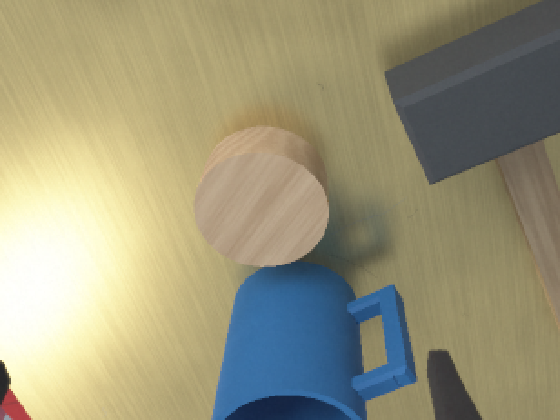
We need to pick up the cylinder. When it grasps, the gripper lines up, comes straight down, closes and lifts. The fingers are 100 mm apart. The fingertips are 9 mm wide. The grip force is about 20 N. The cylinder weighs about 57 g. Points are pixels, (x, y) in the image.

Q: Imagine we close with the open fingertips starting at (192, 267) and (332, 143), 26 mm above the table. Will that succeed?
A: Yes
